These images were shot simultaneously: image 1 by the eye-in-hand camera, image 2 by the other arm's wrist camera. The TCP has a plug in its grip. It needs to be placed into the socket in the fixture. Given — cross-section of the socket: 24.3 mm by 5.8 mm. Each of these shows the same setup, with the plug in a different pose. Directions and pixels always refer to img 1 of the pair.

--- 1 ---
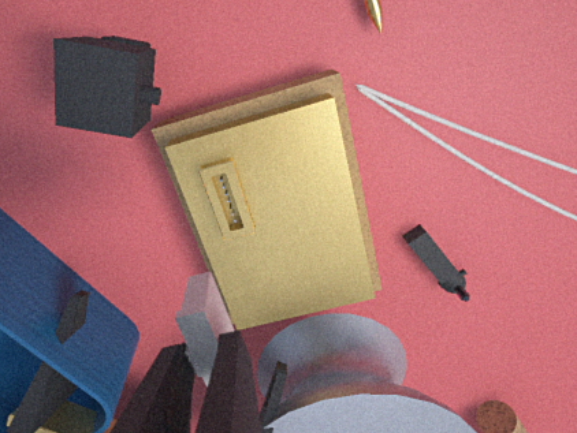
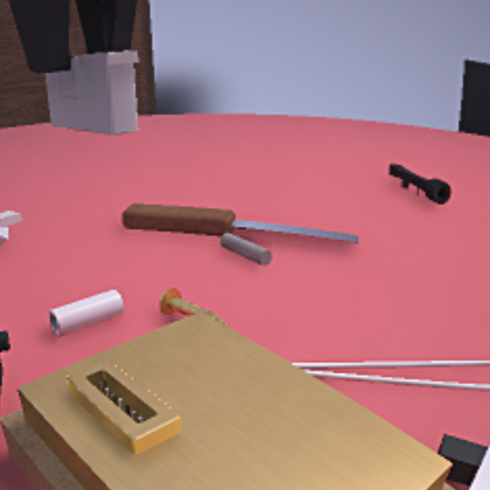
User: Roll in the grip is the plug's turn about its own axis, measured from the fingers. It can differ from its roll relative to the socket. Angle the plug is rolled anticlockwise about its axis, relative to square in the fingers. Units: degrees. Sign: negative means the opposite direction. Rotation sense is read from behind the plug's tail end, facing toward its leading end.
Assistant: 0

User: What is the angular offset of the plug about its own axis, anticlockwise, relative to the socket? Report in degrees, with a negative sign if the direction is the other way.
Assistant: 0

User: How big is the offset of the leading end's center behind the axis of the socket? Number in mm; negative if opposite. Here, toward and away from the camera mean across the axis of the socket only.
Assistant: 0.0

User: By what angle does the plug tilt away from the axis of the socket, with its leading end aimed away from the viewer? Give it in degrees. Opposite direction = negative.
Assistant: 0

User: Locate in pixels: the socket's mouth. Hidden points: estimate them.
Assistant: [228, 203]

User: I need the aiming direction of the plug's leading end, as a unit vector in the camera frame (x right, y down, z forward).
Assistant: [0.00, -0.40, 0.92]

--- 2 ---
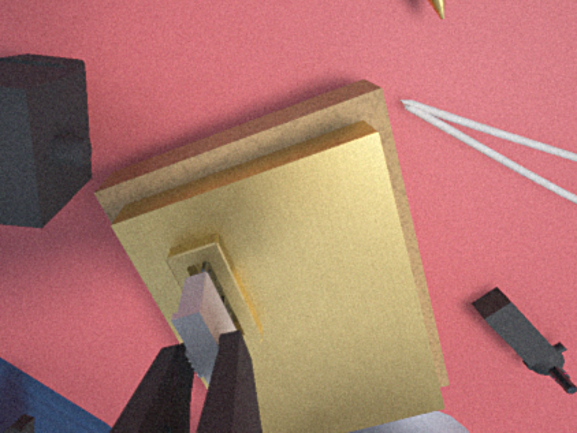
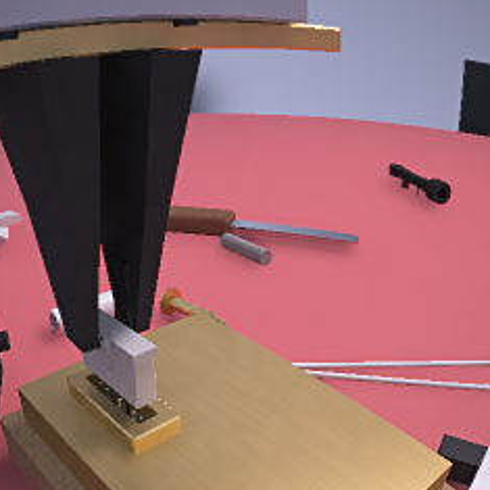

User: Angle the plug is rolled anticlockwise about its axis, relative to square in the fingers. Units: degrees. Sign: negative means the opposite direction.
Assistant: 4

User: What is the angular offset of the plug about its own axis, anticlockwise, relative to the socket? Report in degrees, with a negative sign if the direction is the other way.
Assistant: 0

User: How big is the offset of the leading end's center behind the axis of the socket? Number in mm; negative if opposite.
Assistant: 0.0

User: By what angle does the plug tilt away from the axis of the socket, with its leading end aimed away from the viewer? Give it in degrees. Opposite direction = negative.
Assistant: 0

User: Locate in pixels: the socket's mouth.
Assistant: [216, 302]

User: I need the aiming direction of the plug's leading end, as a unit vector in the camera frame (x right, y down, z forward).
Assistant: [0.00, -0.41, 0.91]
